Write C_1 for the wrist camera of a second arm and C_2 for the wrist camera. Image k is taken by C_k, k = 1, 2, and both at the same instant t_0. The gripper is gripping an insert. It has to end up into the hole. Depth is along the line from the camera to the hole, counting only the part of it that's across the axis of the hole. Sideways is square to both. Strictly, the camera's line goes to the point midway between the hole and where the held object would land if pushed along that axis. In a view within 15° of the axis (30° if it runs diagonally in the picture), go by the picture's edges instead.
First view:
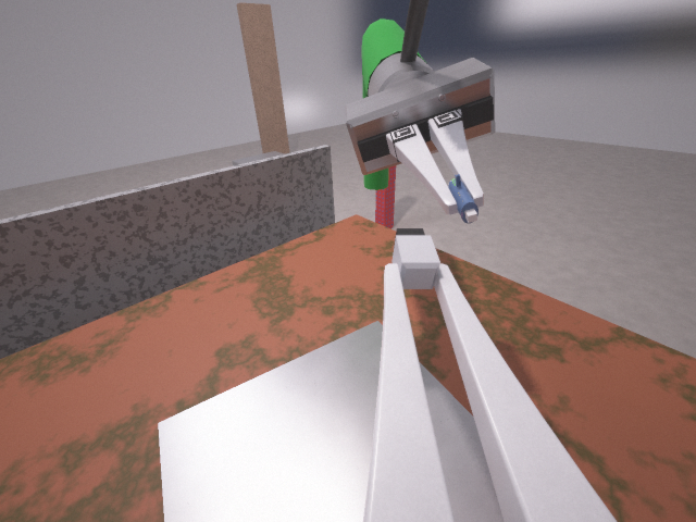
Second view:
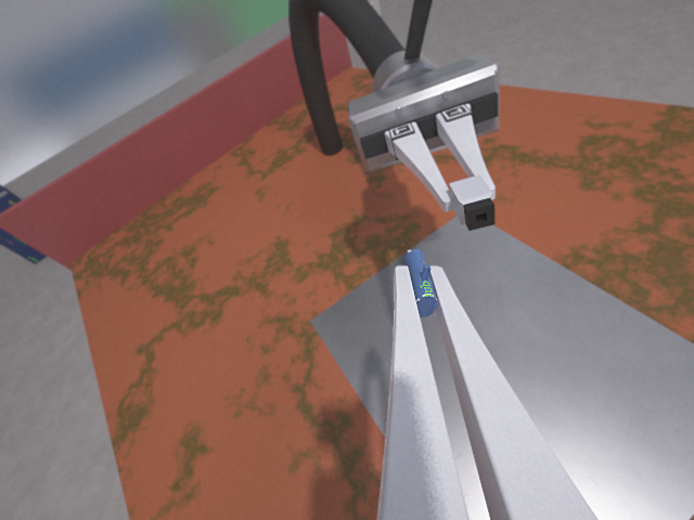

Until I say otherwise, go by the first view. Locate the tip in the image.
(472, 218)
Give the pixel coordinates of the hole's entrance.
(407, 238)
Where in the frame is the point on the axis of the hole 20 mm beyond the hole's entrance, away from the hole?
(401, 213)
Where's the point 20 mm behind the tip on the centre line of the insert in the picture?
(460, 196)
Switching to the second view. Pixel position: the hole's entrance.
(481, 218)
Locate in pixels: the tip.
(412, 253)
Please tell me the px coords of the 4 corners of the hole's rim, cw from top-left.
(475, 215), (486, 212), (486, 220), (476, 223)
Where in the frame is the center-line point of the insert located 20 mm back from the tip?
(420, 287)
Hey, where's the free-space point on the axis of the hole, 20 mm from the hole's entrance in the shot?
(498, 246)
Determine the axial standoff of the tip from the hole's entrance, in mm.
13.9
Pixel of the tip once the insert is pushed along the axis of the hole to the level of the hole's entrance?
(407, 234)
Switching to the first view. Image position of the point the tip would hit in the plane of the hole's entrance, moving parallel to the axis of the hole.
(482, 236)
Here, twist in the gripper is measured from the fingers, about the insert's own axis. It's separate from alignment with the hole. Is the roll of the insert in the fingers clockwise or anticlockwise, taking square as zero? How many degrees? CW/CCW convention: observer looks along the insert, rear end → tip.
Hard to tell from this view: probably between 20° clockwise and 8° anticlockwise. I'd look again from closer, or from another side.
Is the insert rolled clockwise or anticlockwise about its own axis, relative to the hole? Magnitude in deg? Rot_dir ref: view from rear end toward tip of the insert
Hard to tell from this view: probably between 42° clockwise and 13° clockwise. I'd look again from closer, or from another side.
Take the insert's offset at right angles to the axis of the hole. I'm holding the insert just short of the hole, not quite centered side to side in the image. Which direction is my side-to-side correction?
Leftward.
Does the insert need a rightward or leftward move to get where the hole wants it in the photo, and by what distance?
Leftward, 29.8 mm
